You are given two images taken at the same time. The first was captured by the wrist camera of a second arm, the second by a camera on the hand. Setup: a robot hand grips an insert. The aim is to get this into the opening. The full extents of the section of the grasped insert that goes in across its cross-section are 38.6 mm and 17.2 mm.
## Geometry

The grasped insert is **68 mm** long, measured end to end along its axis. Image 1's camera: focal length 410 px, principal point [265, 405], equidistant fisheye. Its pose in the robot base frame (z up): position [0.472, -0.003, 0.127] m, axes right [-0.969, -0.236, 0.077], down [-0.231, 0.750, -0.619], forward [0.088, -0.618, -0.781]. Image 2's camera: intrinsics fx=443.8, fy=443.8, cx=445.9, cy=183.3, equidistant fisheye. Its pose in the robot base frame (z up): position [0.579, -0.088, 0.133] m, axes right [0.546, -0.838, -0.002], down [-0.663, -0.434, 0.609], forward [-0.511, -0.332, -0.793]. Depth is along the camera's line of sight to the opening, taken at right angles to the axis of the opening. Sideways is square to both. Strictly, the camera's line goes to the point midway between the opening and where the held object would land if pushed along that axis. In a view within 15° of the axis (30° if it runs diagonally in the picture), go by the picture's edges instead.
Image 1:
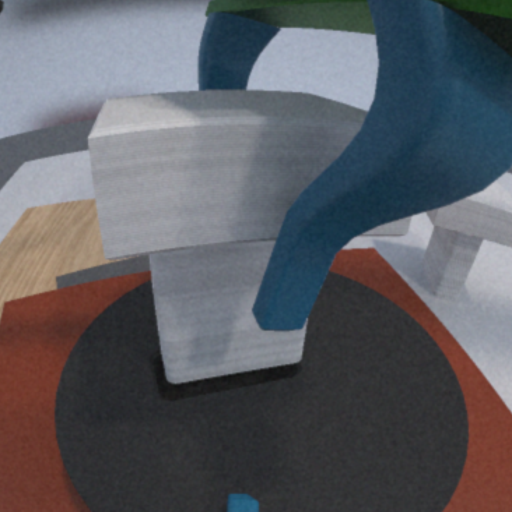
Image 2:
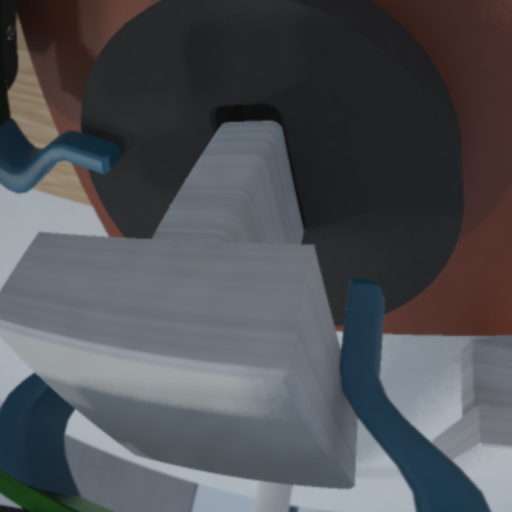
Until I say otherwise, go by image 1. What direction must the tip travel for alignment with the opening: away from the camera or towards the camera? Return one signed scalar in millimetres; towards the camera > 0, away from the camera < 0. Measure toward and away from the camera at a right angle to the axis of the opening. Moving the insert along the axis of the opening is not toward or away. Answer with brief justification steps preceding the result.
Image 1: tip at [230, 352], opening at [224, 362]
Image 2: tip at [263, 184], opening at [259, 173]
Let g be the gap along the axis, d the offset away from image 1's camera, and s the offset to the right in image 1
s ≈ 1.6 mm
In image 1 it looks 3.0 mm out along the axis: 0.7 g + 0.72 d - 0.01 s = 3.0
In image 2 it looks 2.1 mm out along the axis: 0.68 g - 0.26 d + 0.69 s = 2.1
Solving: g = 2.2 mm, d = 2.0 mm
Answer: 2.0
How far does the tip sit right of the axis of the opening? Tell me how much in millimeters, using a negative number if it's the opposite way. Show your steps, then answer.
Tip at [230, 352], opening at [224, 362]
Gap along the axis ≈ 2.2 mm
Pushed straight in, it lands at [230, 357]
Its miss has a component of 5.6 px right
Scale that way ≈ 3.47 px/mm
Offset = 5.6 / 3.47 = 1.6 mm
Answer: 1.6
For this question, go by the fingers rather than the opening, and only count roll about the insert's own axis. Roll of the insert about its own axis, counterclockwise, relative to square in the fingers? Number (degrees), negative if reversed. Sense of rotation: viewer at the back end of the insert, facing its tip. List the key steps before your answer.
Across its tip, its midline runs from [163, 363] to [293, 342]
Square in the fingers, that would run from [164, 365] to [293, 340]
So it's rolled about 2° clockwise
Answer: -2
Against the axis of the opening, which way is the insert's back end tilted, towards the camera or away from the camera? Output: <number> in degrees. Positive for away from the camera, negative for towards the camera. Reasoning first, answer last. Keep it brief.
If it were straight, the insert would be seen about 46° from end-on
It's seen about 49° from end-on
Its back end leans 49 - 46 = 3° away from the camera, so its tip points towards the camera
Answer: 3
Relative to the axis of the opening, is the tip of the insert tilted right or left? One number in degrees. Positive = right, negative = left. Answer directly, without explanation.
1
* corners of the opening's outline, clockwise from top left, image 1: [151, 353], [279, 330], [301, 373], [160, 401]
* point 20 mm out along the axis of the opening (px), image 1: [225, 307]
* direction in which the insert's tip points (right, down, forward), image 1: [-0.06, 0.66, 0.75]
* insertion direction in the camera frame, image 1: [-0.08, 0.62, 0.78]
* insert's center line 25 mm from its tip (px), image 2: [236, 253]
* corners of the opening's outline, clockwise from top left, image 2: [210, 108], [277, 105], [304, 229], [247, 227]
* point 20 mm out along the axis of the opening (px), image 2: [232, 223]
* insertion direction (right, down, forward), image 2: [0.00, -0.61, 0.79]
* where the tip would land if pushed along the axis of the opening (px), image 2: [265, 179]
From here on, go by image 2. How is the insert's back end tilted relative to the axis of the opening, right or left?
right
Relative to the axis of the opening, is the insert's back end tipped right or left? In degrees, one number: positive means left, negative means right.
-3
